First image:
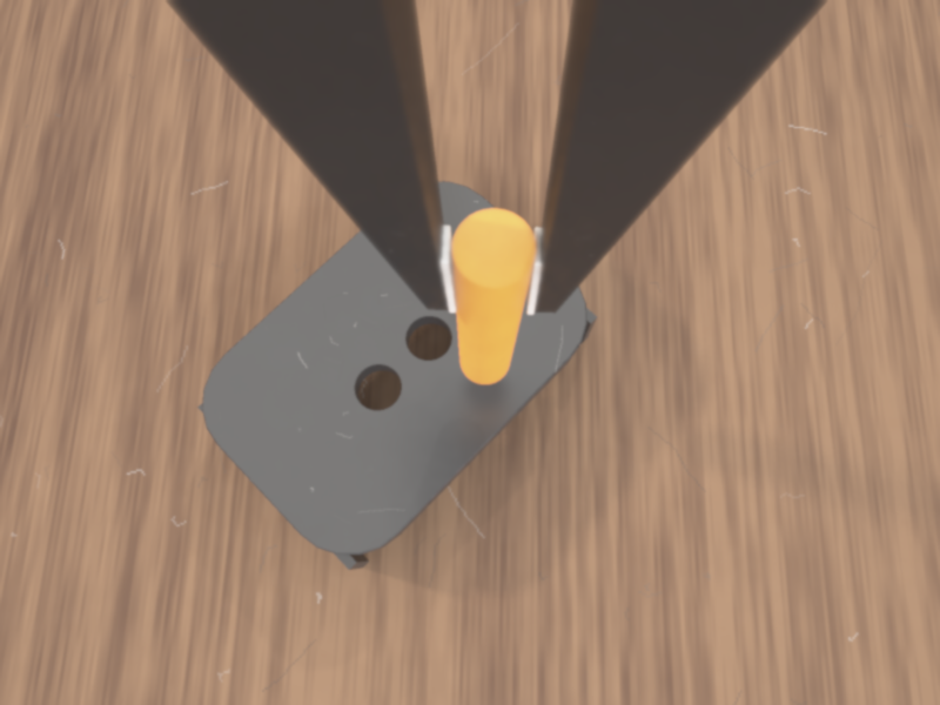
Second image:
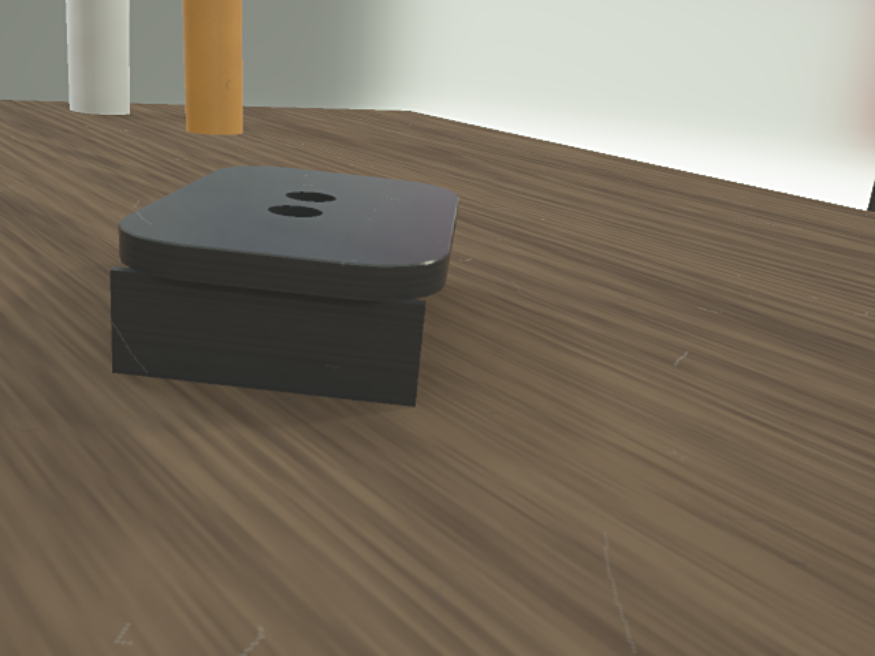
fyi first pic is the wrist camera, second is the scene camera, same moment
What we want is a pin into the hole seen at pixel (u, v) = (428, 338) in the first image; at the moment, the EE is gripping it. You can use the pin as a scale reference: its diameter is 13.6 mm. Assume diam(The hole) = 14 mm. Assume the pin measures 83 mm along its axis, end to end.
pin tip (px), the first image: (485,359)
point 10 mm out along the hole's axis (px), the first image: (426,328)
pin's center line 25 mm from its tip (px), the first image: (486,337)
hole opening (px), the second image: (295,211)
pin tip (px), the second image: (214,131)
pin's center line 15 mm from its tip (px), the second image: (213,67)
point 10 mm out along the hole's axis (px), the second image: (297,172)
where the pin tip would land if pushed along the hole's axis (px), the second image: (213,205)
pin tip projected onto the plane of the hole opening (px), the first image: (485,375)
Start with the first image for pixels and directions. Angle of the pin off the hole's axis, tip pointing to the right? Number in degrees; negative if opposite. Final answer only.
-1
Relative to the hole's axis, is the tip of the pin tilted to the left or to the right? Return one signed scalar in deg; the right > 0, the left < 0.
-1
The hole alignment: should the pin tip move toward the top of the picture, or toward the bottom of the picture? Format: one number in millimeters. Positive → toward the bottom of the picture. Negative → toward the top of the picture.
-11.5
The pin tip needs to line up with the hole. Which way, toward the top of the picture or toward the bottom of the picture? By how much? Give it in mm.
11.5 mm up
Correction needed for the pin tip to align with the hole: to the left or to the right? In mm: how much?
16.9 mm left
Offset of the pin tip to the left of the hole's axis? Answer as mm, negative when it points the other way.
-16.9
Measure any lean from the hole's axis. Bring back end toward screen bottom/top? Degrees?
Toward screen top, 2°
